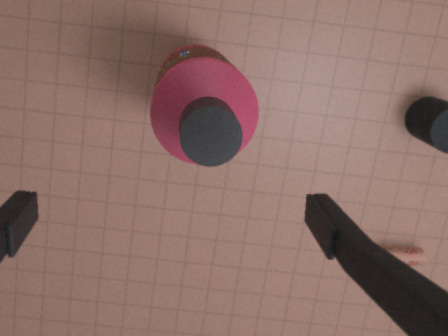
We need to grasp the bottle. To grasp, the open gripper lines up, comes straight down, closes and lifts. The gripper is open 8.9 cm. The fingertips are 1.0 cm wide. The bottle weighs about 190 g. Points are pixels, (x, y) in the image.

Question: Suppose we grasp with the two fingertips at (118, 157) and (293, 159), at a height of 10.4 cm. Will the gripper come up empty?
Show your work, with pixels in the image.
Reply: Way in: clear.
The fingers overlap it by 0.1 cm from their tips.
They meet a corner or a slope.
That's too steep for friction to hold.
Answer: Yes.
